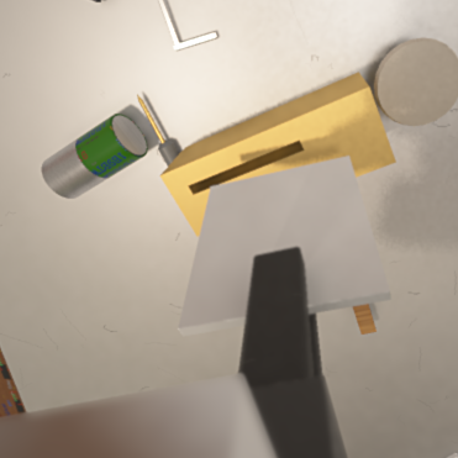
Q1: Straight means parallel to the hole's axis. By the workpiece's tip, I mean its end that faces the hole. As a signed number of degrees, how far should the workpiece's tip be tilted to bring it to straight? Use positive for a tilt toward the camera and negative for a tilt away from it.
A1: -8.6°
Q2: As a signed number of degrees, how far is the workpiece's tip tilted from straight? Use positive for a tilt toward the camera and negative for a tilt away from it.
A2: +8.6°
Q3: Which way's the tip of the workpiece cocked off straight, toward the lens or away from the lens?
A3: Toward
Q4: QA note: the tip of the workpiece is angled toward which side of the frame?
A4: Left
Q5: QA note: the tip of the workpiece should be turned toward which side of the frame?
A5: Right
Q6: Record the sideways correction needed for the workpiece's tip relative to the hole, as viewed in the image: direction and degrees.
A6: Right, 7.7°
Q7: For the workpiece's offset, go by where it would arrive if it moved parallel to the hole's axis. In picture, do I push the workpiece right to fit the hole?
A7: No
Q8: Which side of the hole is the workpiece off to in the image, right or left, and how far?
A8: Right, 15 mm
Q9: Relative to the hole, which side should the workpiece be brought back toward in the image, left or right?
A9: Left
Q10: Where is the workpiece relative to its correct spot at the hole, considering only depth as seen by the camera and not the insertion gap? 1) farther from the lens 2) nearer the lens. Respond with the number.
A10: 2
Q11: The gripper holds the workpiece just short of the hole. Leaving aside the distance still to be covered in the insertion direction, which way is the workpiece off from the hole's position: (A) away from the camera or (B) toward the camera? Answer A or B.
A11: B
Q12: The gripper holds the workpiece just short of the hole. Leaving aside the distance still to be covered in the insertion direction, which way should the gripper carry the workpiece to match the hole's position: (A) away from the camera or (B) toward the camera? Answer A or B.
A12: A
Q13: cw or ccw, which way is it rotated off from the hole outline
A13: cw
